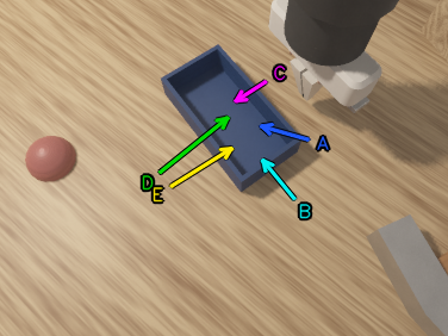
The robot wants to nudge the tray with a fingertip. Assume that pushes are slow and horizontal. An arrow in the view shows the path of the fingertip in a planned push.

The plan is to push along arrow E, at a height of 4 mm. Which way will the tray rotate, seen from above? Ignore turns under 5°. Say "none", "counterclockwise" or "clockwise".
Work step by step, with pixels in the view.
The push goes from (171, 186) to (231, 148).
In the view, it goes mostly right.
The center of mass is at (229, 117).
The push's line passes below the center of mass.
Pushing right, below the center of mass, turns it counterclockwise.
Answer: counterclockwise
